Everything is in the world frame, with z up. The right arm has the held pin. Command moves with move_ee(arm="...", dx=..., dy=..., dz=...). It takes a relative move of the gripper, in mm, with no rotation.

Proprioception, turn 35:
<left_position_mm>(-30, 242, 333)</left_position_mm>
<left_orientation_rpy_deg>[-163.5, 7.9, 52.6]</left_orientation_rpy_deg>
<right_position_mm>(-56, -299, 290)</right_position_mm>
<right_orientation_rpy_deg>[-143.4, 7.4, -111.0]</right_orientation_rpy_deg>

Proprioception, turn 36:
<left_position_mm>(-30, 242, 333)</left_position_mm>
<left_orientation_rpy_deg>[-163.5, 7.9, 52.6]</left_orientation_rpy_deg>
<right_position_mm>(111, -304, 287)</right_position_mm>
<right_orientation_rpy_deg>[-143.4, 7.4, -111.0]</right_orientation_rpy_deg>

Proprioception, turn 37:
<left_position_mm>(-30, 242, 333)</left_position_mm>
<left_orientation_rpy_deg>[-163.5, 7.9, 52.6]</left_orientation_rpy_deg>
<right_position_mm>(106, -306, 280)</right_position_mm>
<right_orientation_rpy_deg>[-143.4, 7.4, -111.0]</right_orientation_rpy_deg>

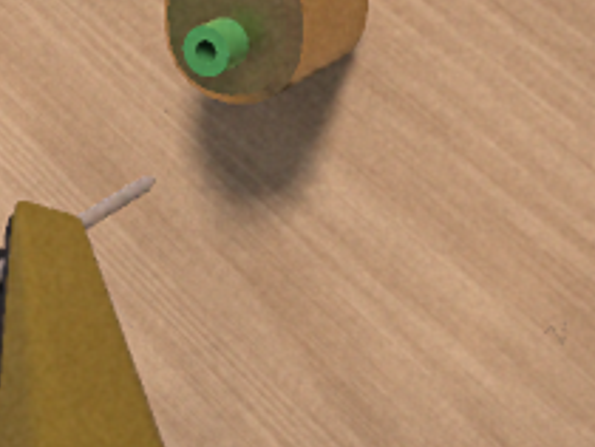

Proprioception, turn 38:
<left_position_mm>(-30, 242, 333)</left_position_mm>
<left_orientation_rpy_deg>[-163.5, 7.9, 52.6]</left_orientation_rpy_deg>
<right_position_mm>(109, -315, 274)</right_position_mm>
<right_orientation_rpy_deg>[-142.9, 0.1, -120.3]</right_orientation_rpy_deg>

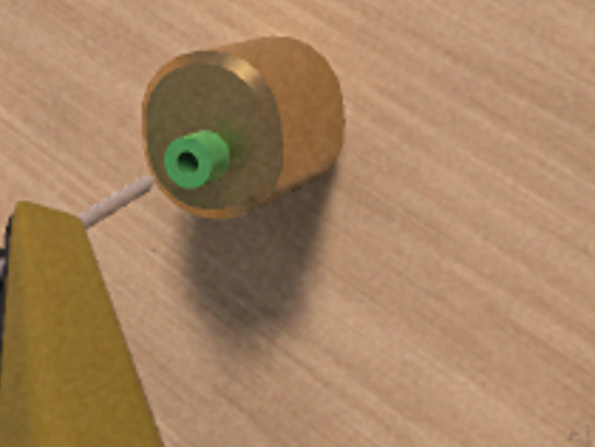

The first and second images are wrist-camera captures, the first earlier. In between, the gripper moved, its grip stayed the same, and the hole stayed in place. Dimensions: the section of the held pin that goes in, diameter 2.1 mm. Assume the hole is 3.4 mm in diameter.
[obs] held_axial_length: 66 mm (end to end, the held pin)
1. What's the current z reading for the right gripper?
274
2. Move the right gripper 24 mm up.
move_ee(arm="right", dx=0, dy=0, dz=24)
